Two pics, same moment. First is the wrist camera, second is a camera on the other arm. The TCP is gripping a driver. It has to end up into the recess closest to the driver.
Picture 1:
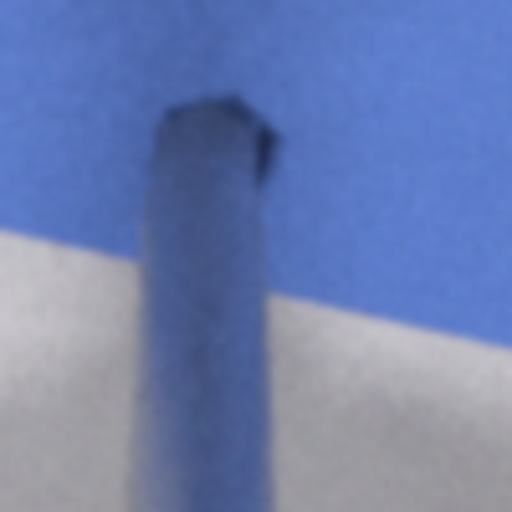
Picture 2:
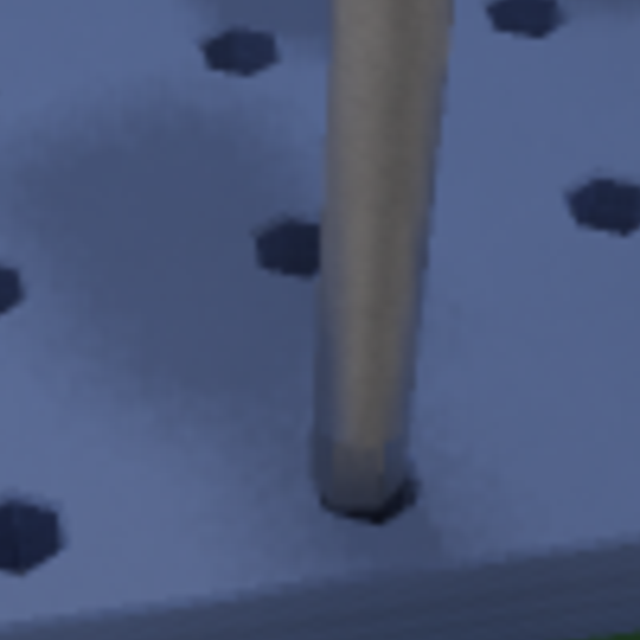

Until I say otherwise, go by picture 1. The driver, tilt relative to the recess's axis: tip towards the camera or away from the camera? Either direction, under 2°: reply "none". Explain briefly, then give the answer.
Tip at (204, 150)
30 mm back along its center line: (202, 346)
If it were straight, that would be at (202, 346)
The difference has a component of 0.0 px towards the camera
At about 12.01 px/mm, that's 0.0 / 12.01 = 0.0 mm
Its tail end leans asin(0.0 / 30) = 0° that way
Final answer: none
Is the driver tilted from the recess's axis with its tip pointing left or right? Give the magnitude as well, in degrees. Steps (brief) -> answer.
Tip at (204, 150)
30 mm back along its center line: (202, 346)
If it were straight, that would be at (202, 346)
The difference has a component of 0.0 px left
At about 14.14 px/mm, that's 0.0 / 14.14 = 0.0 mm
Its tail end leans asin(0.0 / 30) = 0° that way
Final answer: 0°
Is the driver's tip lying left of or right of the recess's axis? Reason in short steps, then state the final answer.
Tip at (204, 150), recess at (216, 155)
Gap along the axis ≈ 0.1 mm
Pushed straight in, it lands at (204, 150)
Its miss has a component of 12.4 px left
Scale that way ≈ 12.05 px/mm
Offset = 12.4 / 12.05 = 1.0 mm
Final answer: left
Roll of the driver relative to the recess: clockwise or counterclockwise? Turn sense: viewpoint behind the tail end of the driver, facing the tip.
counterclockwise
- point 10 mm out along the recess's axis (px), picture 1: (216, 213)
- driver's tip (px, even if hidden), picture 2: (356, 481)
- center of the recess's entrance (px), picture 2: (368, 482)
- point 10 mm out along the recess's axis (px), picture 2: (374, 411)
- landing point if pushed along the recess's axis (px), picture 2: (356, 482)
